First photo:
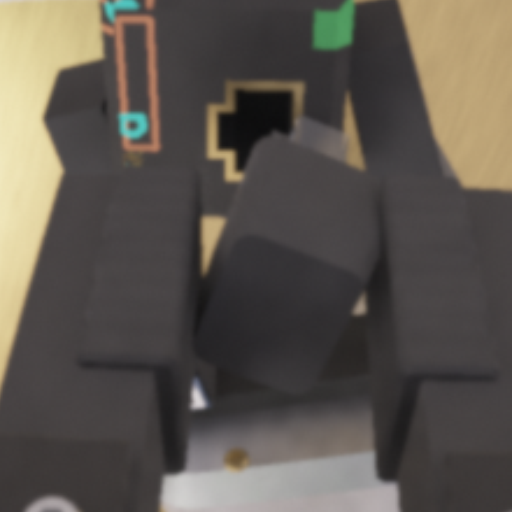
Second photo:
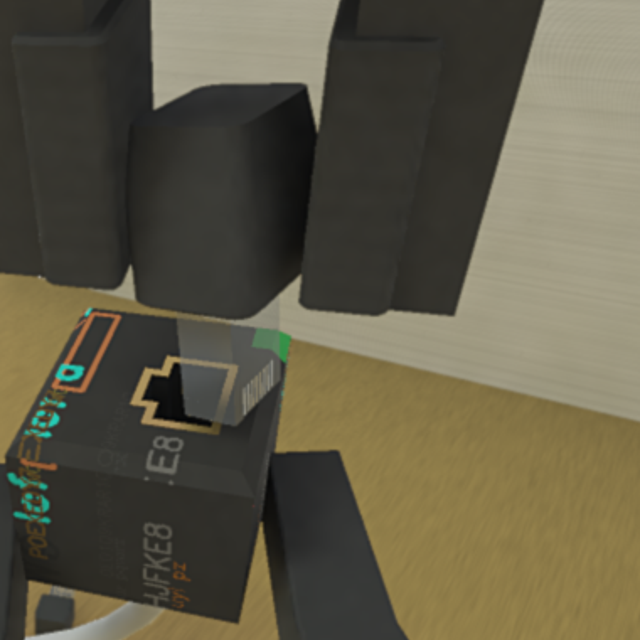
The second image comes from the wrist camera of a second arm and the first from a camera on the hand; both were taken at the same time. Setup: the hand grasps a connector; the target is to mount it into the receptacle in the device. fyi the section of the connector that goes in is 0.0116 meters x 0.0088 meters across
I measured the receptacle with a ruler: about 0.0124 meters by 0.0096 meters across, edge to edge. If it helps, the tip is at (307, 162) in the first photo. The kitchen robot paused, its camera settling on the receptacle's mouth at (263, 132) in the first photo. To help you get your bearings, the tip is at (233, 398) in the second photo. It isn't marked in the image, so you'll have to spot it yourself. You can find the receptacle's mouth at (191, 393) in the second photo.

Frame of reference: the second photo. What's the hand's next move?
Swing the connector's rear end 7 deg right and 7 deg closer to the camera, pivoting on its tip. Roll it 18 deg counterclockwise, as seen from its rear end. Move the connector 5.2 mm left and 3.6 mm farther from the camera. Then slide it straight in.

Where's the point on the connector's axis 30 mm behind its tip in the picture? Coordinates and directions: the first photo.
(279, 297)

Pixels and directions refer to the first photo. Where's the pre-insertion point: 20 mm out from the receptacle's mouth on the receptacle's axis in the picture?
(262, 225)

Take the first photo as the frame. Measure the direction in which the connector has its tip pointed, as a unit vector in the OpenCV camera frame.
[0.17, -0.55, 0.82]

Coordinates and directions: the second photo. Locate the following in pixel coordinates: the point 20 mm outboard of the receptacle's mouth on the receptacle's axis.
(198, 249)

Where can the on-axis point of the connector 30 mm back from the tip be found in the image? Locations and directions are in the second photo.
(221, 142)

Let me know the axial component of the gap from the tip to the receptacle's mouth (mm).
2.4 mm

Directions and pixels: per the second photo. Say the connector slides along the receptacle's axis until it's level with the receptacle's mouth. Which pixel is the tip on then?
(232, 413)

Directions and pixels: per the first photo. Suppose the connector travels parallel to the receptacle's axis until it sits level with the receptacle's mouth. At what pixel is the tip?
(306, 152)
